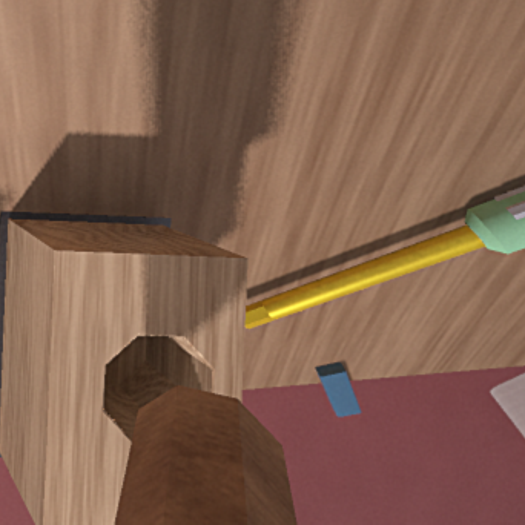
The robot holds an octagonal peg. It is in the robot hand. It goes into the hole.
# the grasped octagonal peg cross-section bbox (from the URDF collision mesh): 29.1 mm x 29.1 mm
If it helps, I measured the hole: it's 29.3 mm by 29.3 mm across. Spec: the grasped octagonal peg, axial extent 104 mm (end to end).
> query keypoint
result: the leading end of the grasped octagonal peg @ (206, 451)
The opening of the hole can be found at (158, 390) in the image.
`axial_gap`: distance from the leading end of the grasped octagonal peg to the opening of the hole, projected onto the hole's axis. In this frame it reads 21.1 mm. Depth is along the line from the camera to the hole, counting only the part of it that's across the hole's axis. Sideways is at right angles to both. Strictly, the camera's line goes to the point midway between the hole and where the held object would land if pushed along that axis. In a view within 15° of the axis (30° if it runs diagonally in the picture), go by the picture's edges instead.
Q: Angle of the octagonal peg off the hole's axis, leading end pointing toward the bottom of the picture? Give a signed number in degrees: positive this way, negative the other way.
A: -22
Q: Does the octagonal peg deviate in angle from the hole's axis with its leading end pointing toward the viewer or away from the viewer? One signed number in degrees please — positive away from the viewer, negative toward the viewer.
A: 24
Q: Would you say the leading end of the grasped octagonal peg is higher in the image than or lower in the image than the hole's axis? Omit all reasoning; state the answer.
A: lower
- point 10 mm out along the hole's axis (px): (179, 409)
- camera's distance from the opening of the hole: 21.0 cm
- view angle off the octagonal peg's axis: 28 degrees
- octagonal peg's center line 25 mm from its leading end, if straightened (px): (284, 523)
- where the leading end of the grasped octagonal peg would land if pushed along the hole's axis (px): (158, 406)
